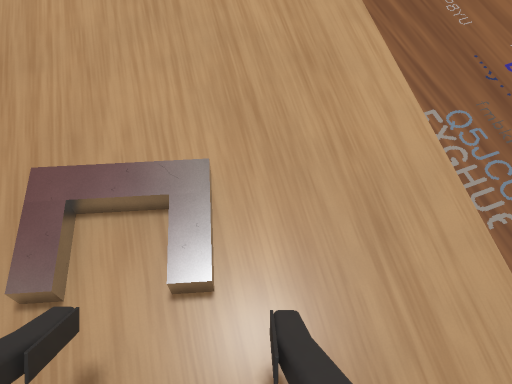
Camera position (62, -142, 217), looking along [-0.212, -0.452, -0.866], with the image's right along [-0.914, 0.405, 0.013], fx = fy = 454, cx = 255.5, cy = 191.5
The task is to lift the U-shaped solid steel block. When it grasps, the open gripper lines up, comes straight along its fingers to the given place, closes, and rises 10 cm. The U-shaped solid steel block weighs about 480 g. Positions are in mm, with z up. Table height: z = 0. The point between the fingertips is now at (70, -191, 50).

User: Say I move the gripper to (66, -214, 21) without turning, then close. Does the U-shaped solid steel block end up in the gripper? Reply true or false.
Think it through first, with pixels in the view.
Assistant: Open fingertips: (99, 285) and (254, 287)
Their height above the table: 21 mm
Way in: clear.
Between the pads: nothing. They close 6 mm short of it.
Answer: false
